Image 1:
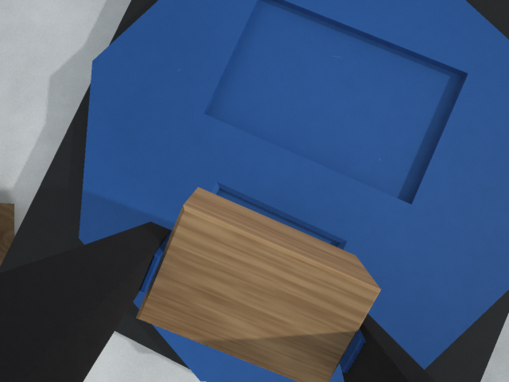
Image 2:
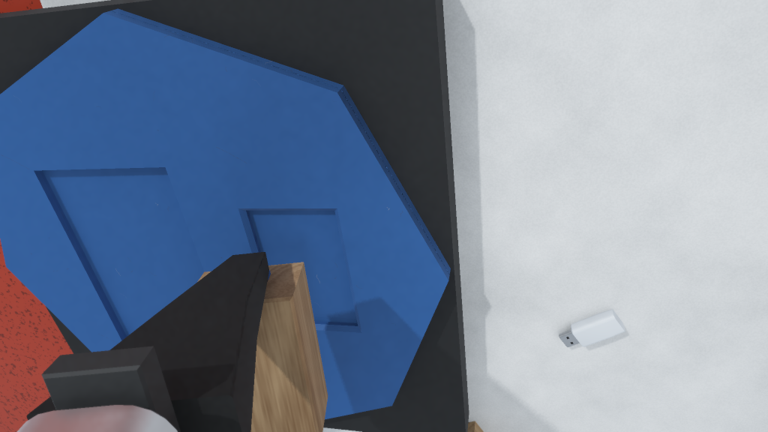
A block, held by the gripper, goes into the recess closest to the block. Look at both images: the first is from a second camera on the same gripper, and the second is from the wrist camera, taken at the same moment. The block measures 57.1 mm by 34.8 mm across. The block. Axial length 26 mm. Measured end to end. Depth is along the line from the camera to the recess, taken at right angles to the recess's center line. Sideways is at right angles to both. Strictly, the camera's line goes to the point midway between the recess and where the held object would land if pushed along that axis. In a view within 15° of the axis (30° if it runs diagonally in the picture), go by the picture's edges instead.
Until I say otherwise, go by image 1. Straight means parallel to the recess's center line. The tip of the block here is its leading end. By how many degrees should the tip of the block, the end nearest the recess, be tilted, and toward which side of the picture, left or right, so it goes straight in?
3° to the right
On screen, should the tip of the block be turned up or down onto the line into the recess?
down
